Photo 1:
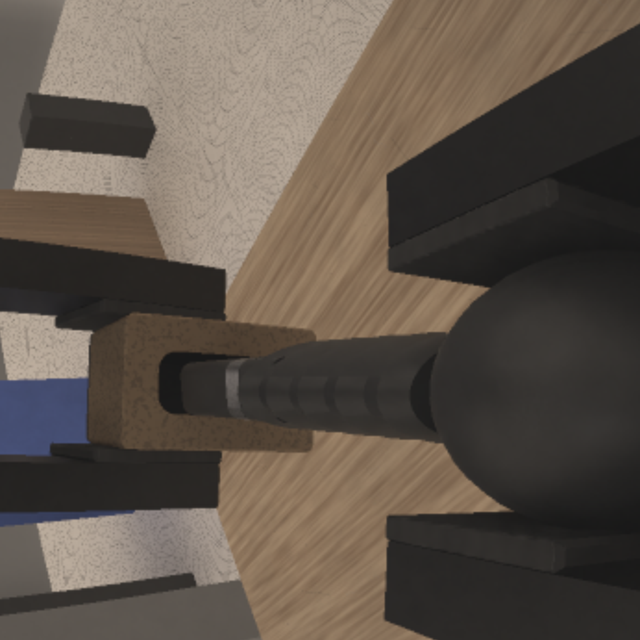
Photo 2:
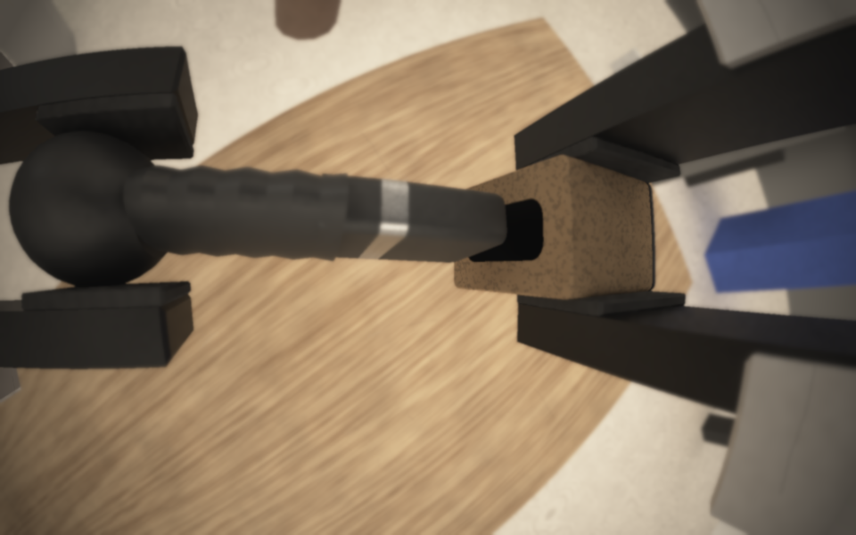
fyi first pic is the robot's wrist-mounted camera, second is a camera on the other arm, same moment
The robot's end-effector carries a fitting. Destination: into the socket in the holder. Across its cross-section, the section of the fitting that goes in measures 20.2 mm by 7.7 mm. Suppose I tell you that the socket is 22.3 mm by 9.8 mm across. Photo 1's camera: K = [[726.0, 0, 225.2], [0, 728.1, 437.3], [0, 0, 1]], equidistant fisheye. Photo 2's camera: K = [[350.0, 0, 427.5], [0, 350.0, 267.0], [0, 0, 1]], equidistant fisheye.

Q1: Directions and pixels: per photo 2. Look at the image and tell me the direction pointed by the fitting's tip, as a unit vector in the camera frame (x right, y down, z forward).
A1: [0.94, 0.04, 0.34]
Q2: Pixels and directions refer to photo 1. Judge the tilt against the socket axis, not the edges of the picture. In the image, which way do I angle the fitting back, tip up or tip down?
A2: Tip down
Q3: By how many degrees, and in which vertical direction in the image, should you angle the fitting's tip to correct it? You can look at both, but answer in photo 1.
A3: 2.9° down
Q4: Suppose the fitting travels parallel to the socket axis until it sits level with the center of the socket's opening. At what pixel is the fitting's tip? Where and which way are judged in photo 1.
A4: x=226, y=385
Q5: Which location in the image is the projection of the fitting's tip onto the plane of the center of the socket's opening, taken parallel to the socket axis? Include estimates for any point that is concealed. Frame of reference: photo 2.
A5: x=498, y=234
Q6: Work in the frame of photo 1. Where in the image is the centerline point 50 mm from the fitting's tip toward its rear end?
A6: x=494, y=385
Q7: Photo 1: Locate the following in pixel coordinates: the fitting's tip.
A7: x=239, y=383
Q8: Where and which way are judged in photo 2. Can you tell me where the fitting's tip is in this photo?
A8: x=475, y=232
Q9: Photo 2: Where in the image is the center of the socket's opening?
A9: x=499, y=233
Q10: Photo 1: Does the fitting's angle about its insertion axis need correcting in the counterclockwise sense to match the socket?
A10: No.
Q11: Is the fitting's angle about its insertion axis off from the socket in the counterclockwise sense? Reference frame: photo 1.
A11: Yes.
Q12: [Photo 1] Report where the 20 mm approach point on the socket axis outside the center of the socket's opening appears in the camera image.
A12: x=284, y=379
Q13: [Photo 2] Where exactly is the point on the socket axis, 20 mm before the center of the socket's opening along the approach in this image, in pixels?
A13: x=389, y=227
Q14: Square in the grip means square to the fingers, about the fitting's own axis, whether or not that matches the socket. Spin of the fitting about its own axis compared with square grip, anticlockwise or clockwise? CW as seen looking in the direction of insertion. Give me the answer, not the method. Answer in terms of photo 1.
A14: anticlockwise
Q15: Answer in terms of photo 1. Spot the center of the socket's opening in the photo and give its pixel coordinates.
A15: x=225, y=385
